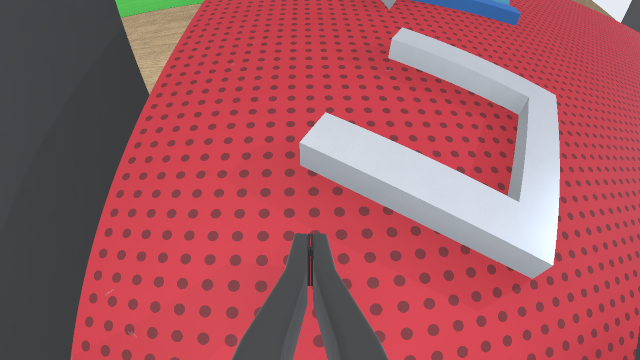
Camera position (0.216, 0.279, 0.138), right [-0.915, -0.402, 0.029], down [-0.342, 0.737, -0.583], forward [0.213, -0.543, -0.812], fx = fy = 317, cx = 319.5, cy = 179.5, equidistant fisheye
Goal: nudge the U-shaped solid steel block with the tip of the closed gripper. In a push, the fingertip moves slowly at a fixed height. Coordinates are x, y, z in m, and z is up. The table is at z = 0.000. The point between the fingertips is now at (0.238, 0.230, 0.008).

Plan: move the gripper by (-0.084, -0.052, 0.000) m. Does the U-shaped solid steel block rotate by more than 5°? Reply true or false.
true
